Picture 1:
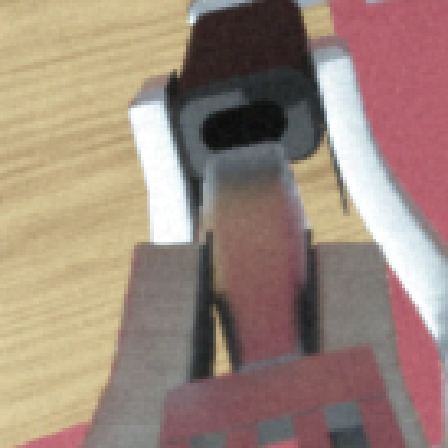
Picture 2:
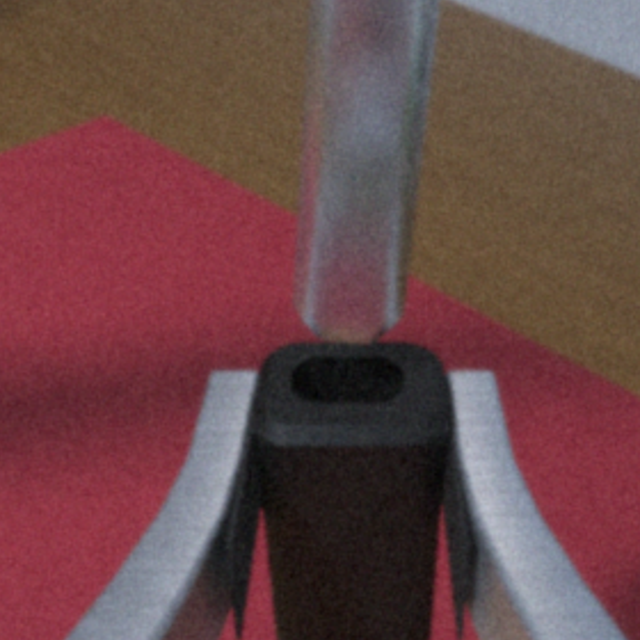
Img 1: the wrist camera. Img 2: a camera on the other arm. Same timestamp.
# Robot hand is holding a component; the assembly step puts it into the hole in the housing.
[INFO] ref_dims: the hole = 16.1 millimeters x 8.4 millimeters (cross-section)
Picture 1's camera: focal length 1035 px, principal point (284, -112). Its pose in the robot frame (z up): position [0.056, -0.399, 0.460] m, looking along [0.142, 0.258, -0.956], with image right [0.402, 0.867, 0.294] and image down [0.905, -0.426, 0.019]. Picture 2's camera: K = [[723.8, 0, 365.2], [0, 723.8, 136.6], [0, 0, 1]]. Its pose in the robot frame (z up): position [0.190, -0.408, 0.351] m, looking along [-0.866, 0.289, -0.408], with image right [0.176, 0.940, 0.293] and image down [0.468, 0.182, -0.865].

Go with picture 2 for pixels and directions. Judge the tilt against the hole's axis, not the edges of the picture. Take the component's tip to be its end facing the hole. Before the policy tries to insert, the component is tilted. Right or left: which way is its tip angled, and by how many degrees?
Left, 5 degrees
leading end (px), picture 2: (346, 332)
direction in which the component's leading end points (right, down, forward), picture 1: [-0.06, 0.04, 1.00]
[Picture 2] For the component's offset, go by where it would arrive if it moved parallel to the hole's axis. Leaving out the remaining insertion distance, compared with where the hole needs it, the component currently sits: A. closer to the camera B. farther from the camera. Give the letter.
A
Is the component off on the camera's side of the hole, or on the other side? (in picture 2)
the camera's side
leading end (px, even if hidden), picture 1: (246, 161)
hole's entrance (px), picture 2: (347, 378)
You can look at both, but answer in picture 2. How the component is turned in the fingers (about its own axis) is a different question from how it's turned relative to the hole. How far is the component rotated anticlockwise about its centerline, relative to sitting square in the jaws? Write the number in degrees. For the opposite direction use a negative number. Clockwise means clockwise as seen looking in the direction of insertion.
11
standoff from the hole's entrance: 10.5 mm
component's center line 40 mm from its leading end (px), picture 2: (372, 26)
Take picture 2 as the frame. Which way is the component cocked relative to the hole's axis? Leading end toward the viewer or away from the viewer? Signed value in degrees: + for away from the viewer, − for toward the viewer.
-10
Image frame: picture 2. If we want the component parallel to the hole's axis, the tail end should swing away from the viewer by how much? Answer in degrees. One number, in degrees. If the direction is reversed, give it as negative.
-10
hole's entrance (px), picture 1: (244, 127)
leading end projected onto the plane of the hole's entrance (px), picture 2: (347, 390)
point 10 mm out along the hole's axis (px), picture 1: (243, 149)
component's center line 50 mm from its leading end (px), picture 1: (256, 253)
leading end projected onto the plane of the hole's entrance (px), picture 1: (247, 138)
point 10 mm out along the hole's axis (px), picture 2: (346, 324)
